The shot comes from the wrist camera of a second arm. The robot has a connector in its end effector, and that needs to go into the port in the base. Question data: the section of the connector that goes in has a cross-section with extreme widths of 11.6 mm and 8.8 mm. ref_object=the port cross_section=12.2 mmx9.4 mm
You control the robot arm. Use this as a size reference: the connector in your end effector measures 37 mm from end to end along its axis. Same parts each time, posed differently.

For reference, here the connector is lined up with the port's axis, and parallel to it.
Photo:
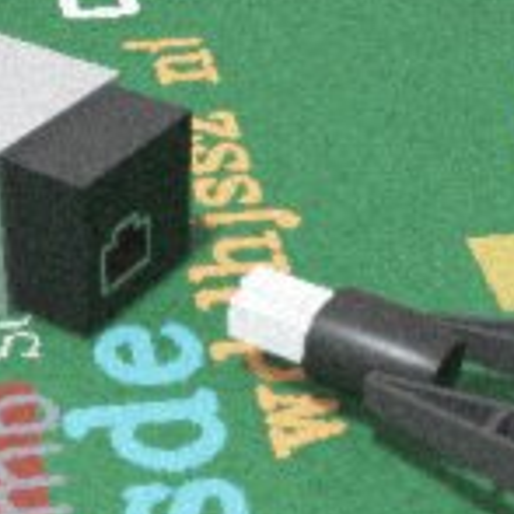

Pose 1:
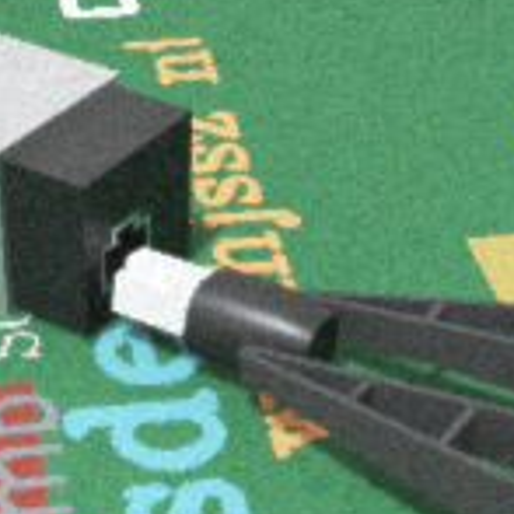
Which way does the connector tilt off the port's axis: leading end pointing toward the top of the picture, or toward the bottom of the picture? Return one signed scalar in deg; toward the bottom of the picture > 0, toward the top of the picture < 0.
+1
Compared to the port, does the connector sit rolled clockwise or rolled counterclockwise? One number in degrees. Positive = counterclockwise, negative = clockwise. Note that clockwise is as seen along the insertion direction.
-12
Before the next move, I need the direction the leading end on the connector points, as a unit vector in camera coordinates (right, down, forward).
[-0.85, -0.37, 0.37]
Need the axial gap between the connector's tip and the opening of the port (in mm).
3.2 mm

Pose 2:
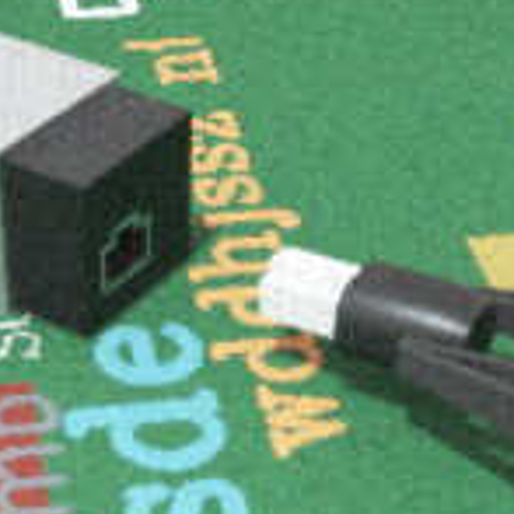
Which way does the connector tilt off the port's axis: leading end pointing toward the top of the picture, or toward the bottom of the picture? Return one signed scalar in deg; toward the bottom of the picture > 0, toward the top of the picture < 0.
+3
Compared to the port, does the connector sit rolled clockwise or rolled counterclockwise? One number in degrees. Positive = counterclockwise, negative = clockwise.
-3
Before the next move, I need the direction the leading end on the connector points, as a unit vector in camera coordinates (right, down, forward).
[-0.83, -0.34, 0.44]
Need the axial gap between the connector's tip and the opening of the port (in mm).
26.9 mm

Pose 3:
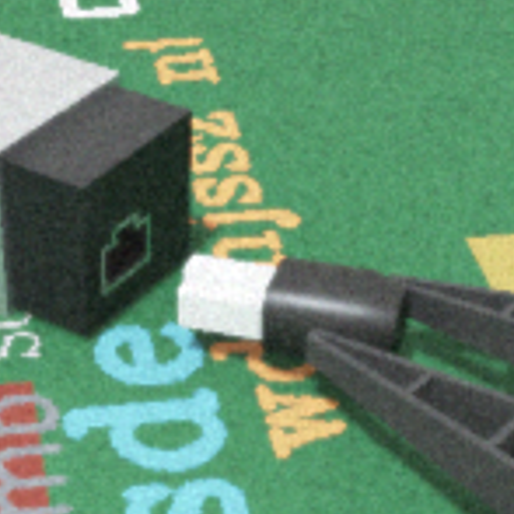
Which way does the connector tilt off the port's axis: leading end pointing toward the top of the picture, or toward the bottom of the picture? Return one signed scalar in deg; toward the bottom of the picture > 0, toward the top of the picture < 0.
+11
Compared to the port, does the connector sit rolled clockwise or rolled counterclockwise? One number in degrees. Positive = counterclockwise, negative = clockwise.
+1
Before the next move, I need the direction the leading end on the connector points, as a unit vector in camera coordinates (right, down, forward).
[-0.95, -0.20, 0.25]
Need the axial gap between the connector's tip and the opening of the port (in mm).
13.1 mm

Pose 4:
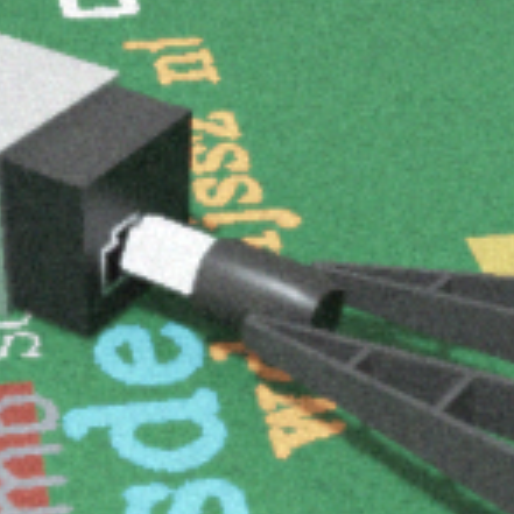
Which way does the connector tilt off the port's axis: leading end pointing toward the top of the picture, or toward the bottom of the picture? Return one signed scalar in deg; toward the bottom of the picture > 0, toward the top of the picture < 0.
-1
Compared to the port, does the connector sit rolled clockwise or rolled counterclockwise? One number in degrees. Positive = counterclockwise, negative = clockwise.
-27
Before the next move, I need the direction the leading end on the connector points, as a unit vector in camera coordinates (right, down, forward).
[-0.83, -0.41, 0.38]
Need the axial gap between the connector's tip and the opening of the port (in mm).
0.6 mm

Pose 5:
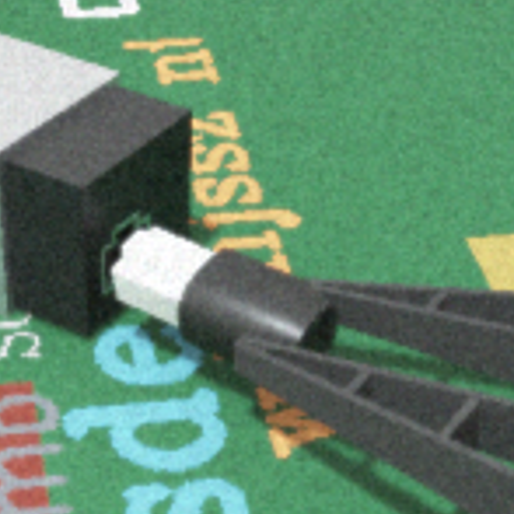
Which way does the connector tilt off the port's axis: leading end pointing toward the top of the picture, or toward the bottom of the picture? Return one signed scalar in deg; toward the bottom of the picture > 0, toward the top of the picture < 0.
-2
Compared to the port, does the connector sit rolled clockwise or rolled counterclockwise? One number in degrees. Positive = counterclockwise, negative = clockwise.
+14
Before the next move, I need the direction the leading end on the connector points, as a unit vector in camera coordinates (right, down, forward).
[-0.79, -0.43, 0.43]
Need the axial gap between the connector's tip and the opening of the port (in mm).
5.0 mm

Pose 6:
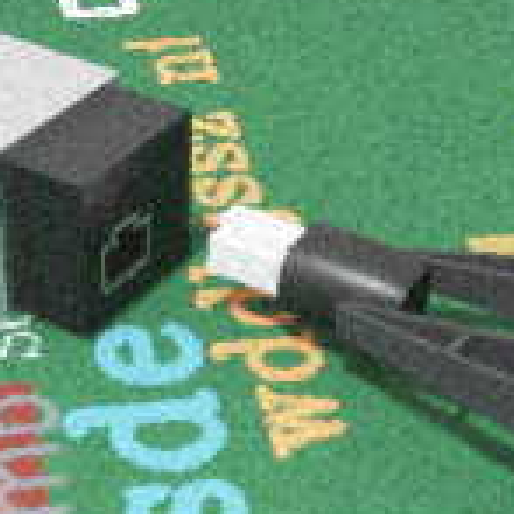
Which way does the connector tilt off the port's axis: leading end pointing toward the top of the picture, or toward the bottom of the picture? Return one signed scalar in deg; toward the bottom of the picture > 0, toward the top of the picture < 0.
0
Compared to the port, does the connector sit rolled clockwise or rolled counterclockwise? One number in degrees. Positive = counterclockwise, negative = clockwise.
0
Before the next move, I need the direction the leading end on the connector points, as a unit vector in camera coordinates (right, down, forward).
[-0.83, -0.39, 0.39]
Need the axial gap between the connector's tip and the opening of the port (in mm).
11.7 mm

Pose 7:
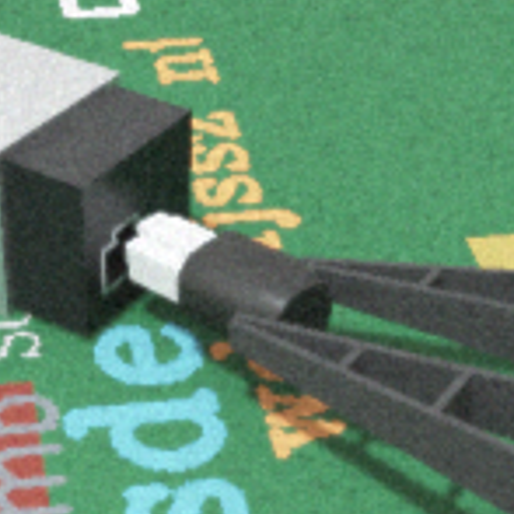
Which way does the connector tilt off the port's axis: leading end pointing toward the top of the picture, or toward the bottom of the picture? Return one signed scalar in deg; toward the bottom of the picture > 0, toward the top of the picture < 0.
-4
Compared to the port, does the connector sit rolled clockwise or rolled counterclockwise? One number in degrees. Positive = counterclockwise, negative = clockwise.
+4
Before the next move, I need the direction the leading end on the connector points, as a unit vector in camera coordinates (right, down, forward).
[-0.67, -0.44, 0.60]
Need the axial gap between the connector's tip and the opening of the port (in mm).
2.8 mm
